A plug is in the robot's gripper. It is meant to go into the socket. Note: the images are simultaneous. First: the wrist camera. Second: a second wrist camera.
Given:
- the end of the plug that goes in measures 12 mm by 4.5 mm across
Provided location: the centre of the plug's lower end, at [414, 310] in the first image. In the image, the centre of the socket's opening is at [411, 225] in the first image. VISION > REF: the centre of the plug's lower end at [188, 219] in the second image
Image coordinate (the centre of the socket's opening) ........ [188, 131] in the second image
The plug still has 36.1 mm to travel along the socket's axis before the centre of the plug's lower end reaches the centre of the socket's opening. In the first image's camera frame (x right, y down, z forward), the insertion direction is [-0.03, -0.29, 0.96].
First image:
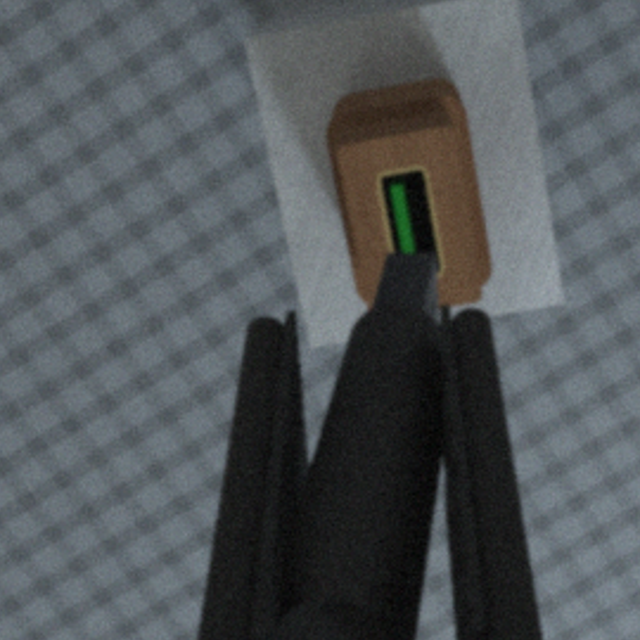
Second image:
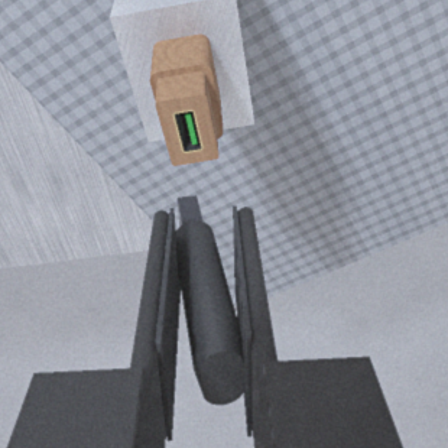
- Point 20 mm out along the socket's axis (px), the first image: [412, 266]
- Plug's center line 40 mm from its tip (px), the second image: [214, 340]
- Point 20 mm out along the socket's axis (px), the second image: [188, 176]
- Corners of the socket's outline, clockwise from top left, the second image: [173, 113], [193, 110], [202, 149], [183, 152]
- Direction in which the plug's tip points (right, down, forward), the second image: [-0.17, -0.50, 0.85]
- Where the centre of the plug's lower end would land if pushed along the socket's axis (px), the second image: [188, 131]
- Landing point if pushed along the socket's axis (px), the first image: [411, 226]
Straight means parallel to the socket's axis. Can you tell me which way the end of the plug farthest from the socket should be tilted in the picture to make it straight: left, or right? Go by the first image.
Right
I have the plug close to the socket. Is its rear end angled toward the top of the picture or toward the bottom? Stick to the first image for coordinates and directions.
Bottom
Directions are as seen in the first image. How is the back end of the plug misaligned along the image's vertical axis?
Tilted down
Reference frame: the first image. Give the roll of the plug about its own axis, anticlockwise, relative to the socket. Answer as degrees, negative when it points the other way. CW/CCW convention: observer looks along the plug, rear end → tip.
-8
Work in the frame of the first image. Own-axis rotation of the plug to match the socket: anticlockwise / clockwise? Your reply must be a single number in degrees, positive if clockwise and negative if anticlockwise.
-8
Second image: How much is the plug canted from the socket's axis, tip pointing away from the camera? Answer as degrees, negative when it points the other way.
+11
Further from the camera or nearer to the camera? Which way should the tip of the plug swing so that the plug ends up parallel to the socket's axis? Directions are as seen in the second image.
Nearer
